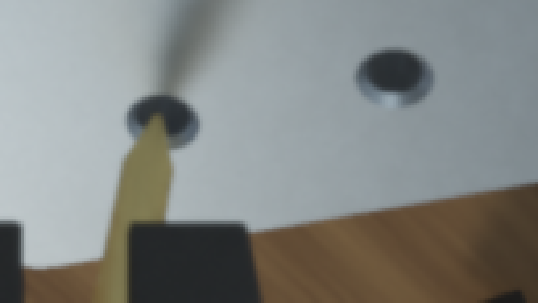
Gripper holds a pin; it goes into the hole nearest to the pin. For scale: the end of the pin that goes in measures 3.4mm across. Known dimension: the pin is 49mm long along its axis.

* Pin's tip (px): (157, 117)
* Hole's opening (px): (162, 123)
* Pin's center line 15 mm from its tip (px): (126, 278)
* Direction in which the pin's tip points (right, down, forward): [0.17, -0.45, 0.87]
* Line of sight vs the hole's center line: 42.6°
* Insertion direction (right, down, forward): [0.11, -0.50, 0.86]
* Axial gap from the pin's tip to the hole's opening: 0.2 mm
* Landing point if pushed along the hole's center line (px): (157, 115)

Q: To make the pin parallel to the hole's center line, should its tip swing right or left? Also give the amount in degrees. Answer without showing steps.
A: Left, 3.6°

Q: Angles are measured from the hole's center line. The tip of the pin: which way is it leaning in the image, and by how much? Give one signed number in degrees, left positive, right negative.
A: -3.6°

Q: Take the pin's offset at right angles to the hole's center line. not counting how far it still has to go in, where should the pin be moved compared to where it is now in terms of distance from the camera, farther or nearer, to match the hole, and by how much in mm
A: farther, 0.6 mm

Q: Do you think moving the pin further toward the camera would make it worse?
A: Yes

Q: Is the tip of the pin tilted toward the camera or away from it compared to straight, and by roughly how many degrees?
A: Away from the camera, 2.6°

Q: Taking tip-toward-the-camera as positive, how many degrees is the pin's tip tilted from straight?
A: -2.6 degrees
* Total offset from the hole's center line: 0.7 mm
